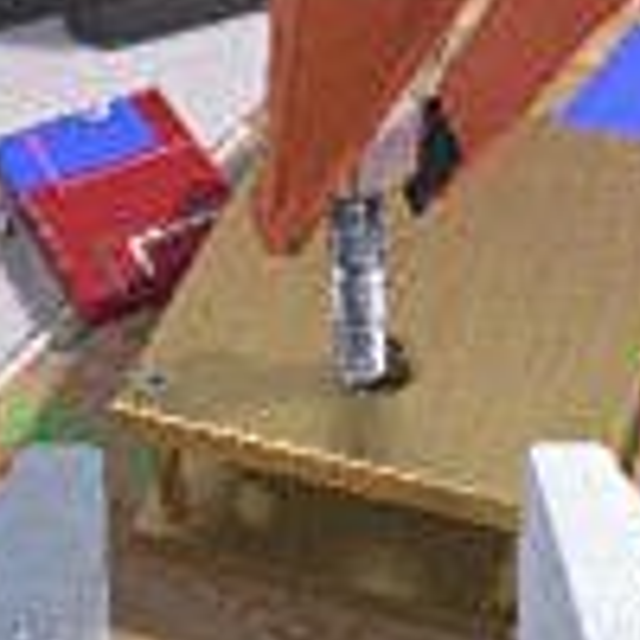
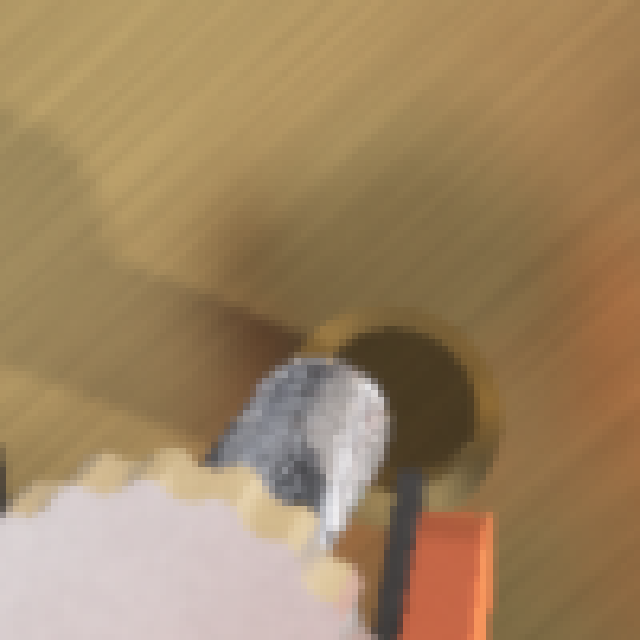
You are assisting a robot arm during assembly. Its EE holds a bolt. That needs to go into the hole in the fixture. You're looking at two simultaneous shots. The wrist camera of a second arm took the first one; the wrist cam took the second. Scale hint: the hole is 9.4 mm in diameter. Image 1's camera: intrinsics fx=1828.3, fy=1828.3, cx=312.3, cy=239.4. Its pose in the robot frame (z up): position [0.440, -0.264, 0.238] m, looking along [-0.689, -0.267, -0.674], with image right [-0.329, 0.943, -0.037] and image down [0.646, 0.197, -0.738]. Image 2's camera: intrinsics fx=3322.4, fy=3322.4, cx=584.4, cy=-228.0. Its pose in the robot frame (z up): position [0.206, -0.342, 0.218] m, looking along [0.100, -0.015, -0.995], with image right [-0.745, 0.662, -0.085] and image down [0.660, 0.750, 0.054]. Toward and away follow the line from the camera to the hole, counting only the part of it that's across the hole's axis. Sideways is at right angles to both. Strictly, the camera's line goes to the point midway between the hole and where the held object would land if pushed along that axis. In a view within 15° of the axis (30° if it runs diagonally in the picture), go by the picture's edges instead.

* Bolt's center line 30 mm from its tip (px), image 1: (355,216)
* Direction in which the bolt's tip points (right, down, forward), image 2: [0.08, -0.05, 0.99]
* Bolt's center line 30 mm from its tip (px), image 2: (213,586)
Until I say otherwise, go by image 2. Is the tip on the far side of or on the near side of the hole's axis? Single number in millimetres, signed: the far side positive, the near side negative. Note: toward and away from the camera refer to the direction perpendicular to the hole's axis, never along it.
2
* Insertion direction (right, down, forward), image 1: [0.04, 0.74, 0.67]
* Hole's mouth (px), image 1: (380,363)
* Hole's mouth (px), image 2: (390,416)
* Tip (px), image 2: (319,425)
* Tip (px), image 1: (359,364)
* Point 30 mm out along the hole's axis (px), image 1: (377,217)
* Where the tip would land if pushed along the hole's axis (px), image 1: (359,373)
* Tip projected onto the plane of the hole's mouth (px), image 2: (325,416)
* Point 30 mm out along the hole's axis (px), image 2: (299,574)
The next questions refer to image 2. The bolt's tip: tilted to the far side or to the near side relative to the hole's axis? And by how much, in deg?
0°
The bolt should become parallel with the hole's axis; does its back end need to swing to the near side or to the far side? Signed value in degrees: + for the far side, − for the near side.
0
